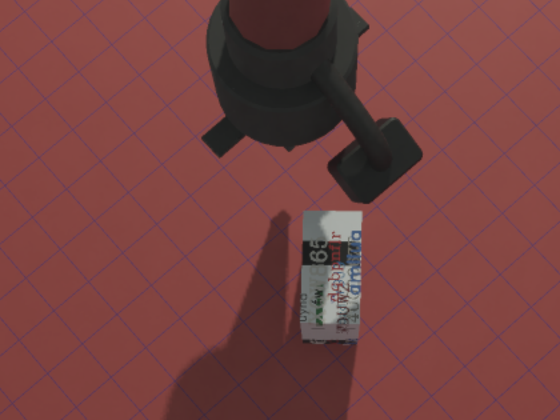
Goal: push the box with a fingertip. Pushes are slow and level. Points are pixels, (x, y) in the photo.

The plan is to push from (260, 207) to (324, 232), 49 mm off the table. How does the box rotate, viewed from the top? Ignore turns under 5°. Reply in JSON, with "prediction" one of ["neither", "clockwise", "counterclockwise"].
{"prediction": "clockwise"}
